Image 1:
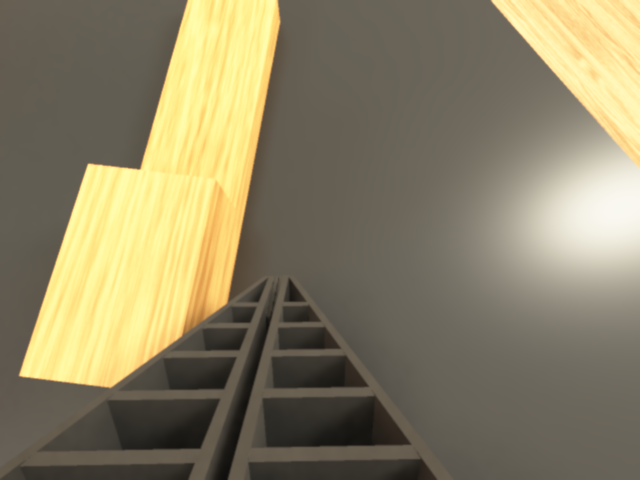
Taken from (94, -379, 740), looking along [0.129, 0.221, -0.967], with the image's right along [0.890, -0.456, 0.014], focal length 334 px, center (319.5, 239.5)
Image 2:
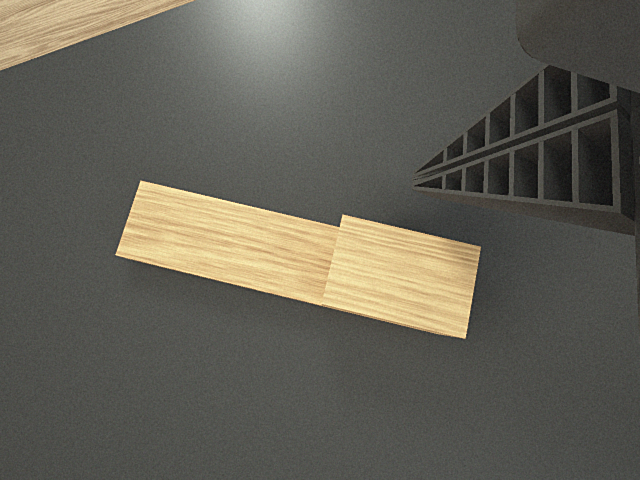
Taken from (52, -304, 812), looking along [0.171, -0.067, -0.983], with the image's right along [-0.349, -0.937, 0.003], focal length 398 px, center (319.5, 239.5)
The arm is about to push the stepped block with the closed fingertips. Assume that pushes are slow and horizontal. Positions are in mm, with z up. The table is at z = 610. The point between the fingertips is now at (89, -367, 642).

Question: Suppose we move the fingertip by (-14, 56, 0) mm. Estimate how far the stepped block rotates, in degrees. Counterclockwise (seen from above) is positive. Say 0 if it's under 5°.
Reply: 0

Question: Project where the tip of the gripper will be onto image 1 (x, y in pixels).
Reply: (166, 161)
